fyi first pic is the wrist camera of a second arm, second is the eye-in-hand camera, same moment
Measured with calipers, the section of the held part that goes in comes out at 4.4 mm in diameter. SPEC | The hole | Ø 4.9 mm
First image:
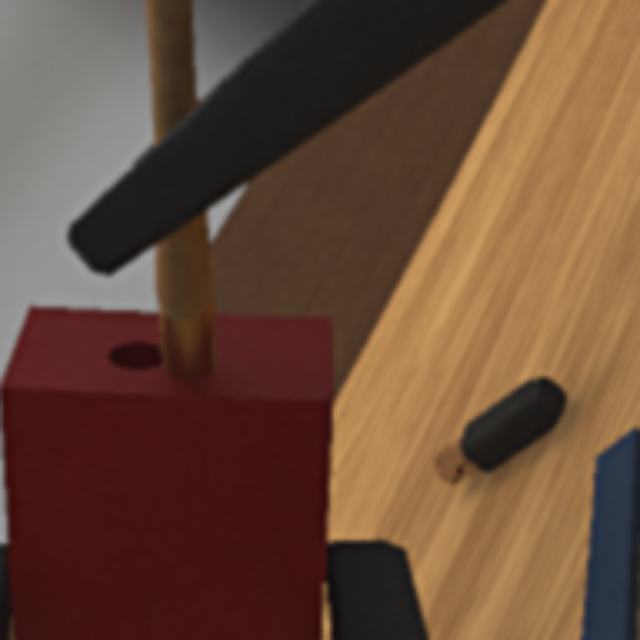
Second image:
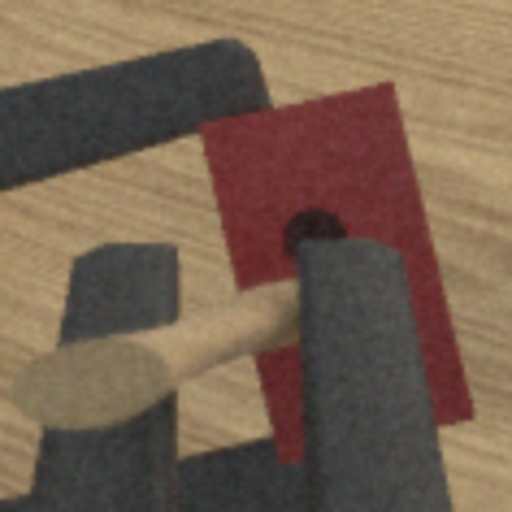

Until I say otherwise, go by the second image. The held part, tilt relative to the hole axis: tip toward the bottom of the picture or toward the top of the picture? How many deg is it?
0°
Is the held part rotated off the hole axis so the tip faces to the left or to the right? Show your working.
Tip at (297, 306)
30 mm back along its center line: (186, 348)
If it were straight, that would be at (279, 348)
The difference has a component of 94.3 px to the left
At about 16.87 px/mm, that's 94.3 / 16.87 = 5.6 mm
Its back end leans asin(5.6 / 30) = 11° that way, so its tip points to the right
=> Right
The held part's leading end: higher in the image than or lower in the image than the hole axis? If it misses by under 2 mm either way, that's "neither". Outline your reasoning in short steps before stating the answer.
Tip at (297, 306), hole at (314, 241)
Gap along the axis ≈ 0.5 mm
Pushed straight in, it lands at (297, 306)
Its miss has a component of 64.8 px toward the bottom of the picture
Scale that way ≈ 13.25 px/mm
Offset = 64.8 / 13.25 = 4.9 mm
=> Lower
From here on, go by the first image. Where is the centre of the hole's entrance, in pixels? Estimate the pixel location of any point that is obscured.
(138, 355)
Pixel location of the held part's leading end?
(190, 366)
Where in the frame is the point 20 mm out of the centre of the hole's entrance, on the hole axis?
(136, 127)
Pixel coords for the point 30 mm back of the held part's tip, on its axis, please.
(171, 34)
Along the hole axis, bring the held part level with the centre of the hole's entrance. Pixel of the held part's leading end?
(190, 371)
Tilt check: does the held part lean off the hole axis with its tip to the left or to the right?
Right
